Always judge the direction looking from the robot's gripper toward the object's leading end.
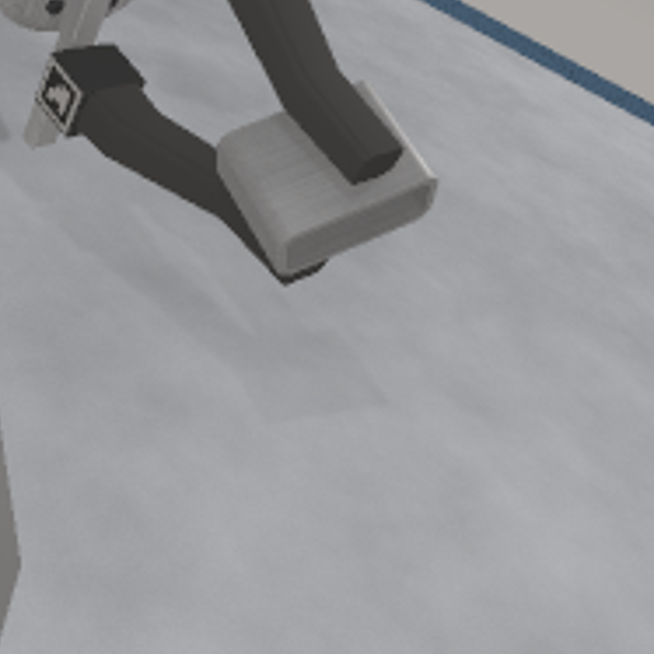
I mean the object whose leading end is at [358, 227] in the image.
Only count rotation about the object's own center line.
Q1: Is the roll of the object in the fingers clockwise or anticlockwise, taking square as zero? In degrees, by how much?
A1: Clockwise, 27.1°

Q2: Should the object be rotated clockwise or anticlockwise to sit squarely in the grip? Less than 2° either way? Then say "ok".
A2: Anticlockwise
